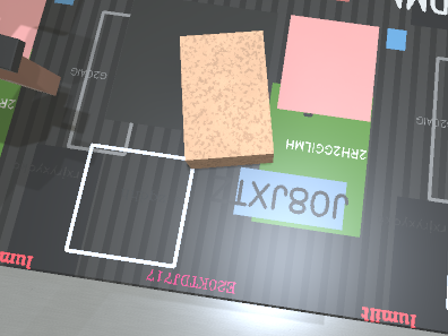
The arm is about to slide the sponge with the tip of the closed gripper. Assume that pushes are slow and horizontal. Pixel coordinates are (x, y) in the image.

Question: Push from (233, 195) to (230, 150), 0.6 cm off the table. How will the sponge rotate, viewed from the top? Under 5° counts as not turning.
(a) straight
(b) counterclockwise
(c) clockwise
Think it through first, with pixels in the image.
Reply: In the image, it goes mostly up.
The center of mass is at (226, 100). Projected to the push's height, it's at (227, 104).
The push's line passes through the center of mass.
Pushing up, through the center of mass, slides it with almost no turn.
Answer: a
